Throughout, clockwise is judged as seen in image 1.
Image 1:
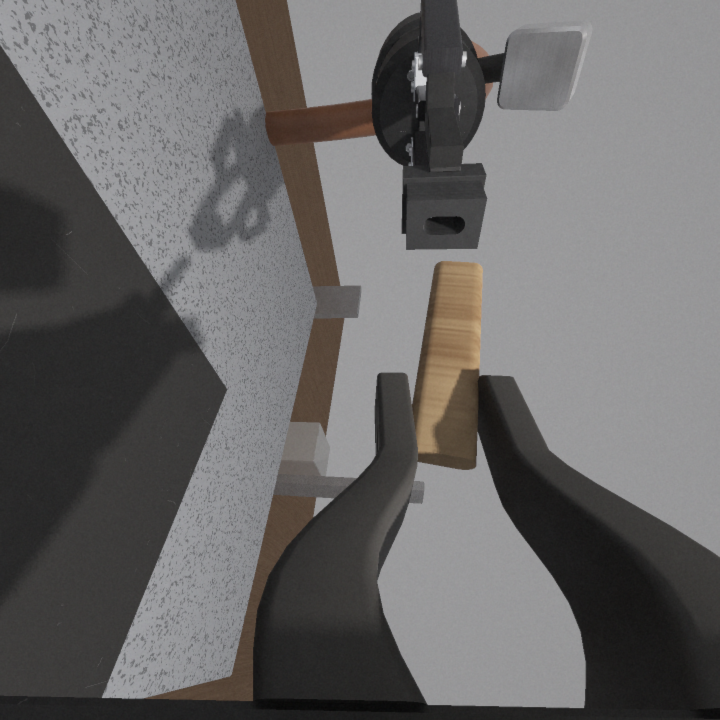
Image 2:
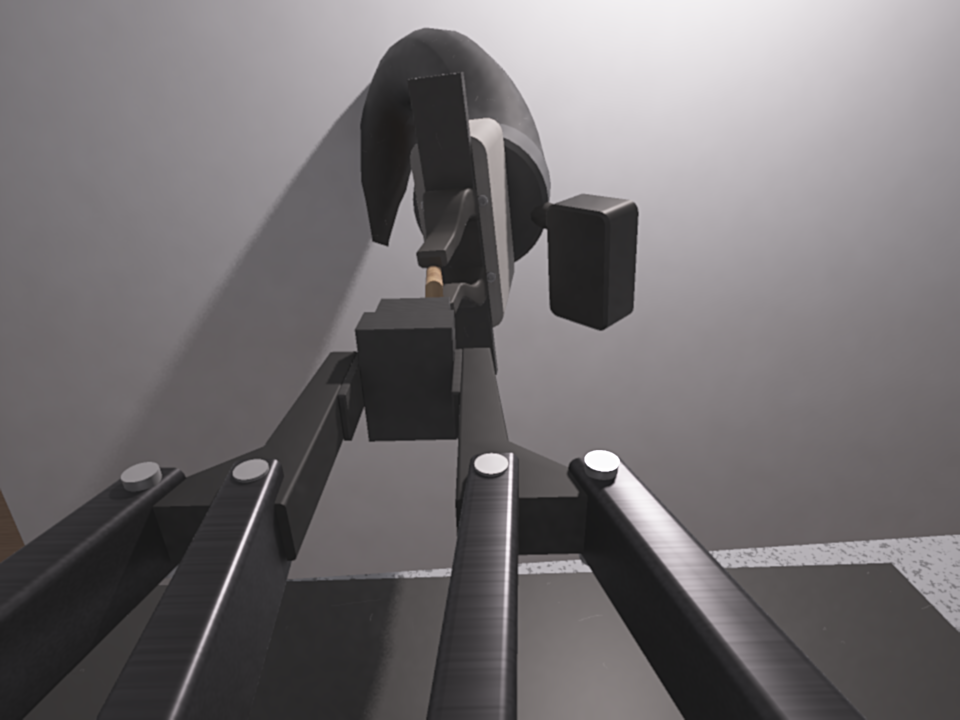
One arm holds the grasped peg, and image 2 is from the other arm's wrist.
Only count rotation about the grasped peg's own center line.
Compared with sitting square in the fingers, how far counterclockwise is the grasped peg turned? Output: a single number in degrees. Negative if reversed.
7

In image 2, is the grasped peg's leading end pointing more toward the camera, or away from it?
toward

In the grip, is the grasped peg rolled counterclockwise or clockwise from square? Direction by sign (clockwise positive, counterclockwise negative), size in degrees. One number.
-7
